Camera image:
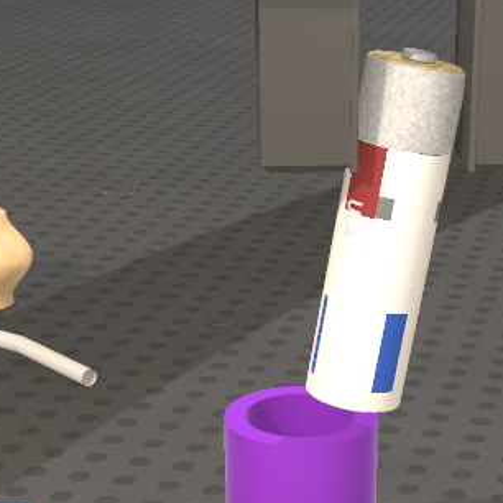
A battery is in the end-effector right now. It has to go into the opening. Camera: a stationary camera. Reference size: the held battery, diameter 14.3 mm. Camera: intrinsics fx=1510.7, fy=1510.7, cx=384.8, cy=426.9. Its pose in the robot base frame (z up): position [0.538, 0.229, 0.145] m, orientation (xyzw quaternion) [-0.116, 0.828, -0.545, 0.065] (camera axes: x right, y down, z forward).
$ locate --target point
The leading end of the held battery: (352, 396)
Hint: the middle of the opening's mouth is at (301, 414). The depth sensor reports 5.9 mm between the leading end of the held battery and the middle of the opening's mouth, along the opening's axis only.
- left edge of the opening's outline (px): (245, 414)
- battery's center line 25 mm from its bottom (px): (384, 235)
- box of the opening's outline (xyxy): [245, 393, 356, 437]
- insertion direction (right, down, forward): [-0.02, 0.92, 0.40]
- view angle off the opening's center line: 67°
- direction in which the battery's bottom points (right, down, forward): [-0.19, 0.92, 0.34]
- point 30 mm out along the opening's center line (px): (300, 226)
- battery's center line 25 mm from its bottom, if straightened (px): (354, 234)
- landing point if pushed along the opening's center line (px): (351, 432)

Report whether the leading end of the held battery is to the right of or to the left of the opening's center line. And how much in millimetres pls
8 mm right

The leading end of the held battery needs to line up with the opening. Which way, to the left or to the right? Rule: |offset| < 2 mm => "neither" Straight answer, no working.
left

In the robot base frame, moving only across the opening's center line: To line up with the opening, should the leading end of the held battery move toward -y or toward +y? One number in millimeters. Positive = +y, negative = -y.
-4

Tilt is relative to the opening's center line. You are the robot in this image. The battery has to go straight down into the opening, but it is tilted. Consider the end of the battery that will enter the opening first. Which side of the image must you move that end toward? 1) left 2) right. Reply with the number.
2

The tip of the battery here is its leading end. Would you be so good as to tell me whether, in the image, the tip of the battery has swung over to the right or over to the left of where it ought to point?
It has swung 10° over to the left.

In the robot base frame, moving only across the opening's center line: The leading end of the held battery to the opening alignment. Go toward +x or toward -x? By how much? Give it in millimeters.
9 mm +x

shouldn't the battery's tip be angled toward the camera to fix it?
no

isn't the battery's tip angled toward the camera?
yes

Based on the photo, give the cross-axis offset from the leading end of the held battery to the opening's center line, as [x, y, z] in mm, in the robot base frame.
[9.5, -4.3, 0.0]

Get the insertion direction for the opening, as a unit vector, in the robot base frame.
[0.00, 0.00, -1.00]

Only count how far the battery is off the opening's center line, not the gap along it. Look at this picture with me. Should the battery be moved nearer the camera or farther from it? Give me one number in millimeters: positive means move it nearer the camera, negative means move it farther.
-7 mm

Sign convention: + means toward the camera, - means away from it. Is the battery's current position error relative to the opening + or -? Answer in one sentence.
The error is +.
